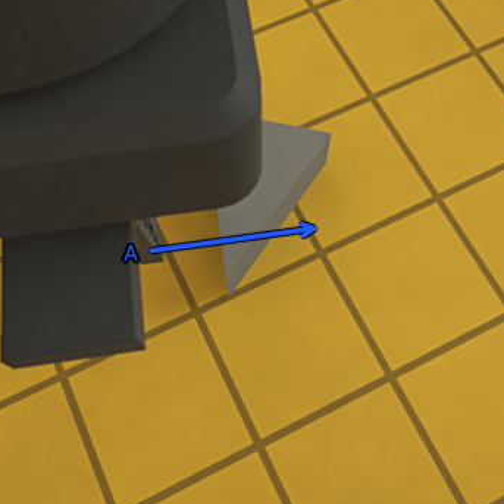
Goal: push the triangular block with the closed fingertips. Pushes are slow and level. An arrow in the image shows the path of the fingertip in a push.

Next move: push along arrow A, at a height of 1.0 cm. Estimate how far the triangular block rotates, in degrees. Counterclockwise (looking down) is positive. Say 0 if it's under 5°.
56

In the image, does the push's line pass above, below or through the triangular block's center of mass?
Below it

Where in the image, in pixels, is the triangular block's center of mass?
(254, 183)

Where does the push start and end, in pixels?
From (151, 250) to (314, 228)
